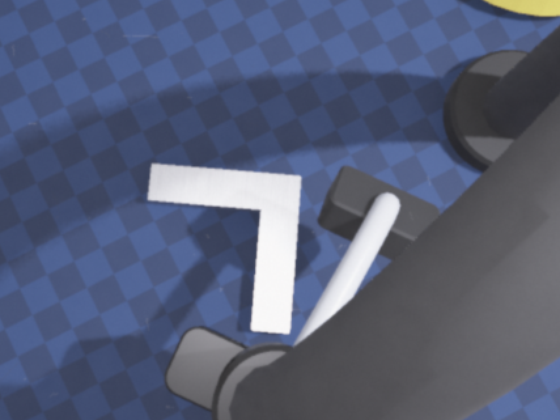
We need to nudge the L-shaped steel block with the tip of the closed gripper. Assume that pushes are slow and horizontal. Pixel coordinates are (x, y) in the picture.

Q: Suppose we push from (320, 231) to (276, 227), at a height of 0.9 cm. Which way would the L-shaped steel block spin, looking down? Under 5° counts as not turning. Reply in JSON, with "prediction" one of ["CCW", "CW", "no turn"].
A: {"prediction": "no turn"}
